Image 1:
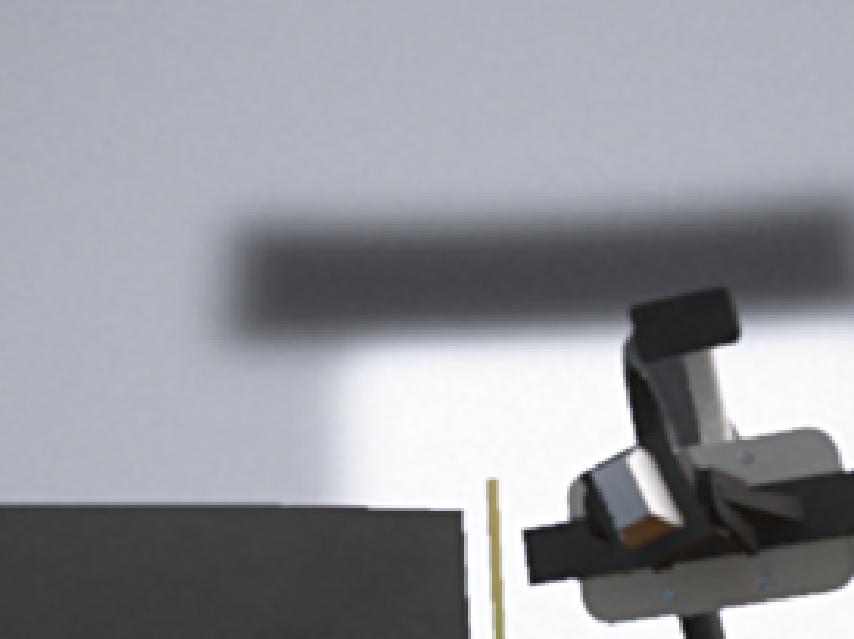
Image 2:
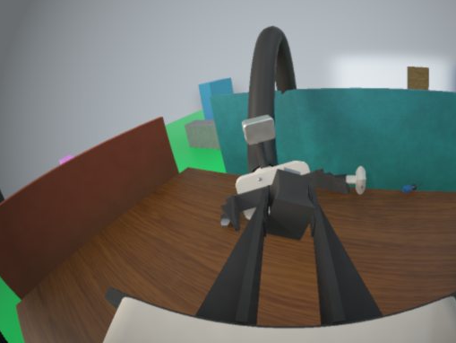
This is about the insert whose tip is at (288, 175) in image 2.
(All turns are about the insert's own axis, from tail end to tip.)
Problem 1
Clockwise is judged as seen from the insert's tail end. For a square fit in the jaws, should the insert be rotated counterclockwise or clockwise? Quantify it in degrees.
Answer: 16.6° counterclockwise

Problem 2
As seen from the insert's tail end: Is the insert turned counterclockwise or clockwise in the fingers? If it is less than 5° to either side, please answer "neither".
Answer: Clockwise

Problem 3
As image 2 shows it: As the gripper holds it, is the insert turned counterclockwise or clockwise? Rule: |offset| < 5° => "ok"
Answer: Clockwise

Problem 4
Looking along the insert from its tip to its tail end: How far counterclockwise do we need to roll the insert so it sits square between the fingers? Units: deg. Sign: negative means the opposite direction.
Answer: -16.6
